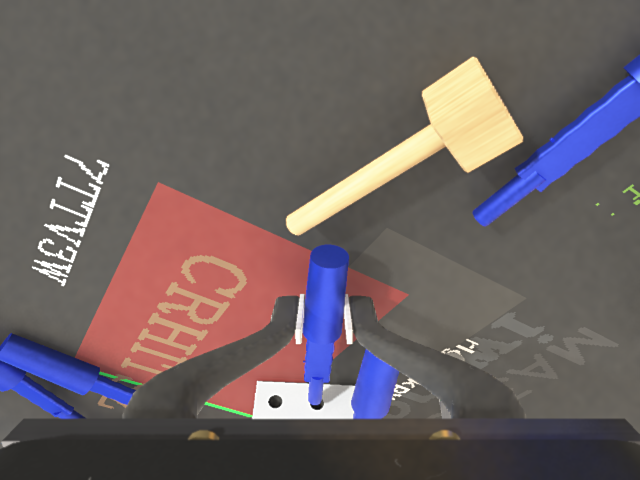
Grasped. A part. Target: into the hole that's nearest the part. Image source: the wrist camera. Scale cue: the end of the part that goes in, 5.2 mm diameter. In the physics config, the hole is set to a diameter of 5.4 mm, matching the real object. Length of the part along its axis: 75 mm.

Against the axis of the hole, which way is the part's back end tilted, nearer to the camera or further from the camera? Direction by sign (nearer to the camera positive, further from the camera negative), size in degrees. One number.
0
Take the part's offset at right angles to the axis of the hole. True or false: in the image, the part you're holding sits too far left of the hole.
True
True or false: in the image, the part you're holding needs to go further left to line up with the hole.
False
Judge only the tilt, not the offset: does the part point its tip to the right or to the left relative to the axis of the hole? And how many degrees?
0 degrees
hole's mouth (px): (316, 403)
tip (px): (314, 398)
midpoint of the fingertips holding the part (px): (324, 300)
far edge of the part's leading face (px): (315, 392)
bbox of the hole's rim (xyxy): [309, 396, 323, 410]
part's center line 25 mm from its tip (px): (318, 361)
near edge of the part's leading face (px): (314, 405)
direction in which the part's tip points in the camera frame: [-0.07, 0.73, 0.68]
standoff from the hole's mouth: 4.8 mm
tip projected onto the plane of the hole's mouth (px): (314, 405)
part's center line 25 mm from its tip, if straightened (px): (318, 361)
